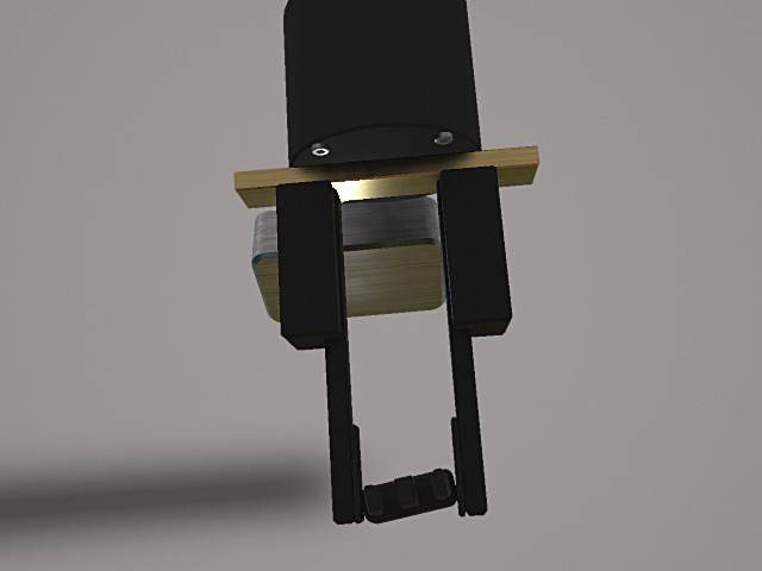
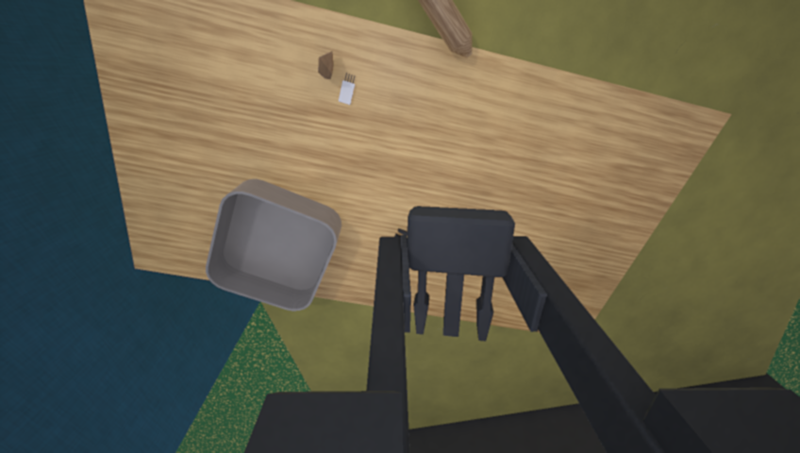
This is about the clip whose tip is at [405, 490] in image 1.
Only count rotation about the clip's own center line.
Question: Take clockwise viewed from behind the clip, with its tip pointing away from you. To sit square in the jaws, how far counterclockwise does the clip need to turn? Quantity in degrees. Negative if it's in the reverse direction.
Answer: 9
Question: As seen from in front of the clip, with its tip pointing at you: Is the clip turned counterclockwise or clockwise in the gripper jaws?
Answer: counterclockwise
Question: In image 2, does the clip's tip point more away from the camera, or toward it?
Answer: away
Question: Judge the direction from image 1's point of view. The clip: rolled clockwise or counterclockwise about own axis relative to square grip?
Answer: counterclockwise
